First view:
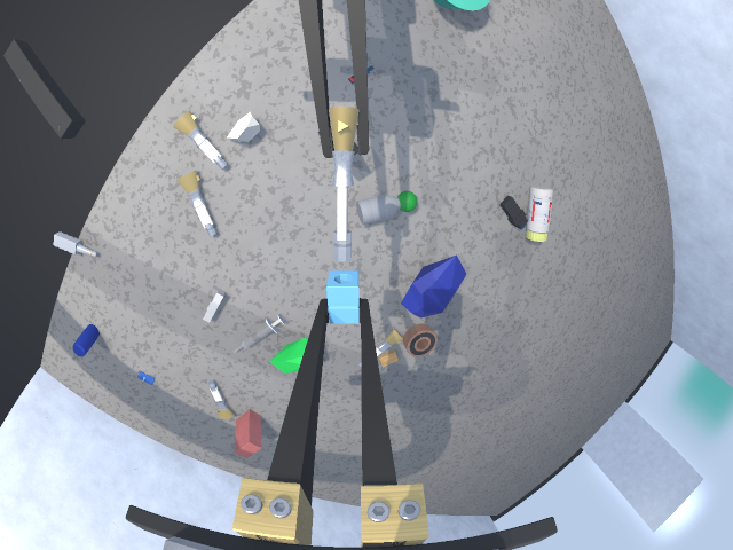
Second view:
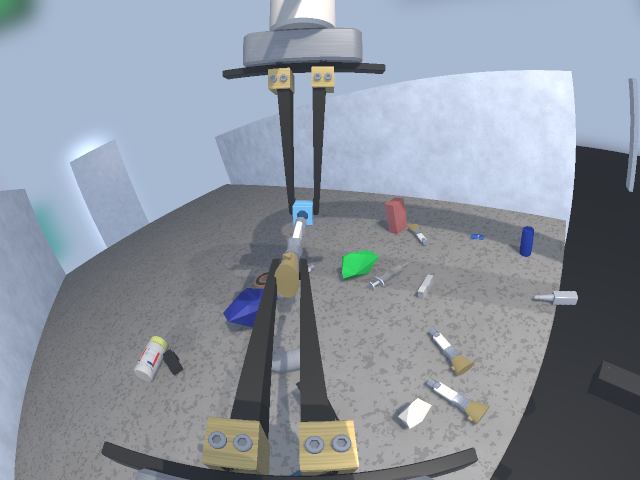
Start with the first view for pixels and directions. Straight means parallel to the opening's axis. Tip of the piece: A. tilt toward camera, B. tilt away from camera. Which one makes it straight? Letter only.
B
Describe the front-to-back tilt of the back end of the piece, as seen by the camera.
Leaning away from the camera
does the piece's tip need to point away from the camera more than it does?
yes
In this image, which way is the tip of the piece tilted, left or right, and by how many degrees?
Left, 2 degrees
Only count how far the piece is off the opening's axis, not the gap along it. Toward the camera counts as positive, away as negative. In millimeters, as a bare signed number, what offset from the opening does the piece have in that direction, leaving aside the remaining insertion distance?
-1.4
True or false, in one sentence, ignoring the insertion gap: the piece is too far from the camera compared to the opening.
True, it is too far from the camera.
